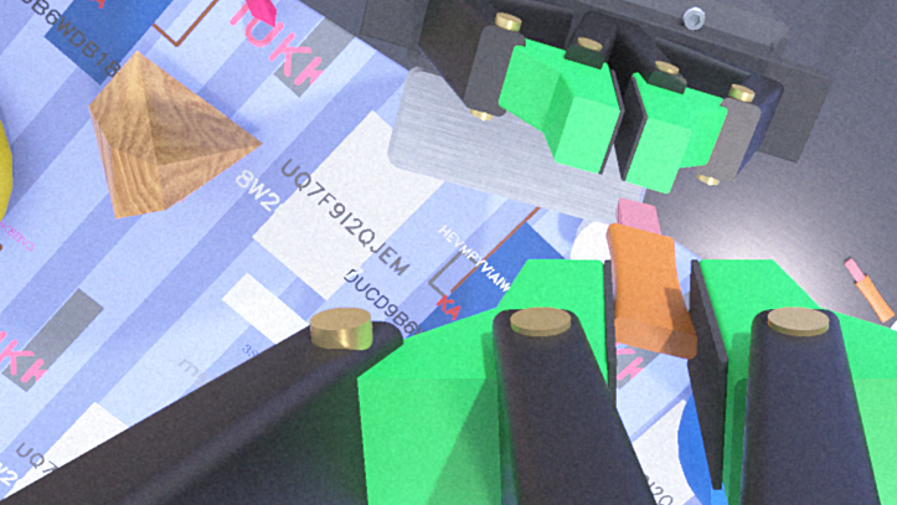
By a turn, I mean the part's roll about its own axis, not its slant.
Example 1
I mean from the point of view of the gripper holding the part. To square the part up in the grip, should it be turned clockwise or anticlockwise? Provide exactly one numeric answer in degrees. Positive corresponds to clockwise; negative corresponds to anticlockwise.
-15
